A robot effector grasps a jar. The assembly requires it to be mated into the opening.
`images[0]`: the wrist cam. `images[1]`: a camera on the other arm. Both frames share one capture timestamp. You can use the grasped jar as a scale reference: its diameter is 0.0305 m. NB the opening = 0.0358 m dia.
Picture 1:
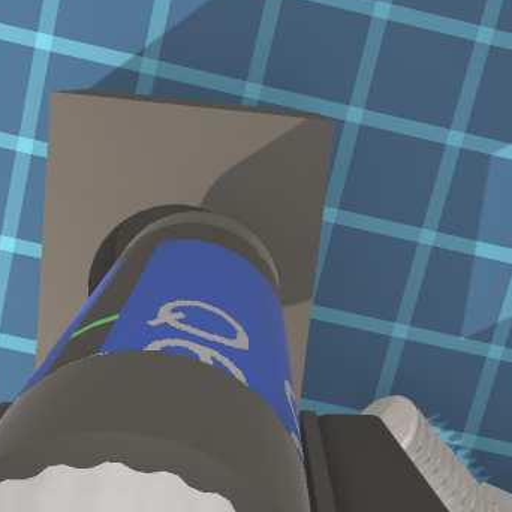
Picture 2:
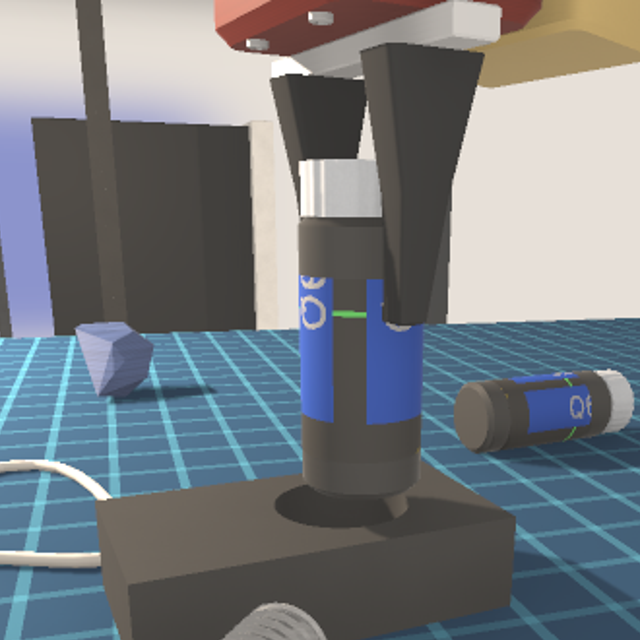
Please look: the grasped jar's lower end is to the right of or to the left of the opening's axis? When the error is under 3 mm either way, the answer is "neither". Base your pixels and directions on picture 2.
right

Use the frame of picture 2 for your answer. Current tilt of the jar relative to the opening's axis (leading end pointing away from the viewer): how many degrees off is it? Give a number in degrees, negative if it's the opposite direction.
0

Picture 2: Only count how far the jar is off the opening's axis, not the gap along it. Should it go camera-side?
No.

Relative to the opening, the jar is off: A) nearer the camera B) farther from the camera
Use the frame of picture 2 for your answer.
A
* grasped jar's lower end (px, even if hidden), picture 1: (197, 287)
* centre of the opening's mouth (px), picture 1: (177, 291)
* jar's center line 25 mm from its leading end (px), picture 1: (181, 353)
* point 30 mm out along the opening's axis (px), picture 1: (151, 370)
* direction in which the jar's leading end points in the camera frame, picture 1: [0.00, -0.13, 0.99]
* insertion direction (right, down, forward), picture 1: [-0.01, -0.13, 0.99]
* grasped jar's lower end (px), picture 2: (361, 482)
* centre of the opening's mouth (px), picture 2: (341, 502)
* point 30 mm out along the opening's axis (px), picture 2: (341, 392)
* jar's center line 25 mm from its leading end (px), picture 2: (361, 388)
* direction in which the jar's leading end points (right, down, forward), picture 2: [-0.01, 0.95, 0.30]
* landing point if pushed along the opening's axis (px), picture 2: (361, 506)
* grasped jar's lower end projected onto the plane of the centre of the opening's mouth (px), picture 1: (200, 275)
